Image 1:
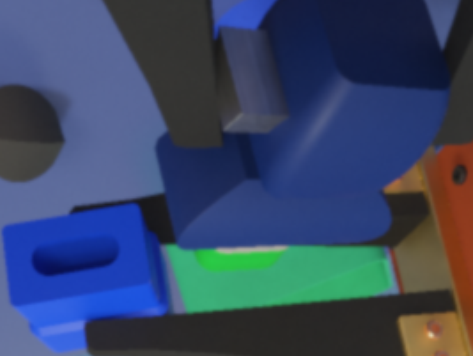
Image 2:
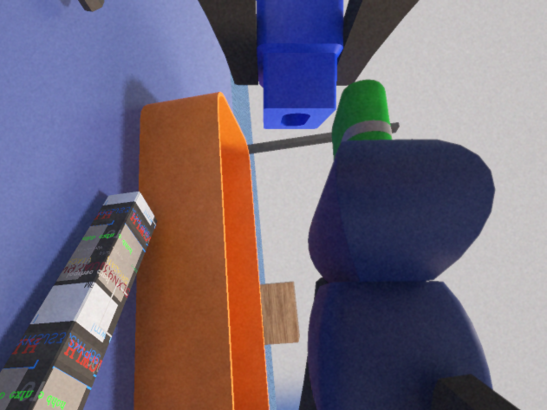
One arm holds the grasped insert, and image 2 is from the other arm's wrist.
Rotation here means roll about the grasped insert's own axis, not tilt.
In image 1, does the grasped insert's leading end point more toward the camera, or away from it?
Away

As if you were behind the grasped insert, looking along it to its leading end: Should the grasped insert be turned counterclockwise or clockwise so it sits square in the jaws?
Clockwise

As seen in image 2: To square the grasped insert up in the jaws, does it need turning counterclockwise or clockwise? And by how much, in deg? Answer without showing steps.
14° clockwise
